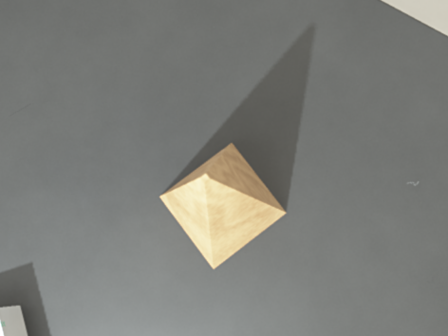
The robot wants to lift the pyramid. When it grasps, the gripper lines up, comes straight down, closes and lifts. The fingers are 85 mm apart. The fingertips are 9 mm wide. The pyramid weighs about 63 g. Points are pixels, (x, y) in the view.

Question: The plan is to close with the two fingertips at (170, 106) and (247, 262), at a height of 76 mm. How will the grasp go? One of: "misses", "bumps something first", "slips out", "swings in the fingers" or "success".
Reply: success
